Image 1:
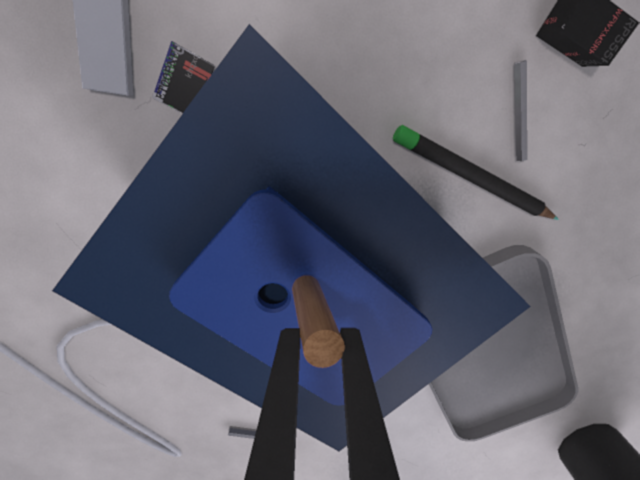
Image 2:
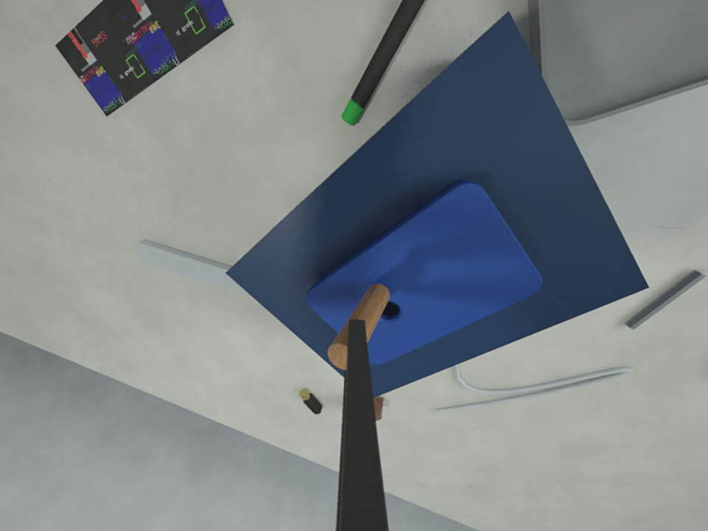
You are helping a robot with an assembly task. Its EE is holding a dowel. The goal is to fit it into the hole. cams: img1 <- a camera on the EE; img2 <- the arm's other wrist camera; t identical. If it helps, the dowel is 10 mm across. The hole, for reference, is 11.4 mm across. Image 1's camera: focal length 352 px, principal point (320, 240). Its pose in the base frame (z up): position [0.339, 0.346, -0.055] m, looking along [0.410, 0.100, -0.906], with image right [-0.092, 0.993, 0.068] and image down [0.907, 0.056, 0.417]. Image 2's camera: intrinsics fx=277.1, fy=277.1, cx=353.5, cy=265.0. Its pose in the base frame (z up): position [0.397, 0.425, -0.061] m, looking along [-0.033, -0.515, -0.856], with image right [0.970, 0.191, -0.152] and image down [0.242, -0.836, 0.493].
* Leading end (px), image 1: (306, 288)
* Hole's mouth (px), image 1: (272, 297)
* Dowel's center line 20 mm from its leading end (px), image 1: (313, 312)
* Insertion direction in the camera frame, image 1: [-0.07, -0.42, 0.91]
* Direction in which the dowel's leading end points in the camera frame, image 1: [-0.14, -0.21, 0.97]
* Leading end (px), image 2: (378, 293)
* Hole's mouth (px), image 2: (387, 312)
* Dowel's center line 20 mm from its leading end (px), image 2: (364, 318)
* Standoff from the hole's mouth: 3.9 mm
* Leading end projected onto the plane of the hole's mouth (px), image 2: (379, 288)
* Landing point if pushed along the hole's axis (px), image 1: (305, 282)
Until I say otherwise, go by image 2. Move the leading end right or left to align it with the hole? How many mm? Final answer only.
5.0 mm right
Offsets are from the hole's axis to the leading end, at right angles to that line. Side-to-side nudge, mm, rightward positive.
5.0 mm
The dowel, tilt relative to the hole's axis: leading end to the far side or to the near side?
Far side
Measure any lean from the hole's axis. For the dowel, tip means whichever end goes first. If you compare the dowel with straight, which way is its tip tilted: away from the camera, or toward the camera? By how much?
Away from the camera, 5 degrees
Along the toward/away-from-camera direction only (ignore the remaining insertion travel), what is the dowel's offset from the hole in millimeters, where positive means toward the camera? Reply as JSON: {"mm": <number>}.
{"mm": 12.7}
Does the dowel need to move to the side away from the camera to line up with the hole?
Yes
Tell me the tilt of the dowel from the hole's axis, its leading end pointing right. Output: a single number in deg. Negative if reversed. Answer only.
12
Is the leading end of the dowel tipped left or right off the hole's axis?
Right
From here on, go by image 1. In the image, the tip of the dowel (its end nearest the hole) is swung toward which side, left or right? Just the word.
left
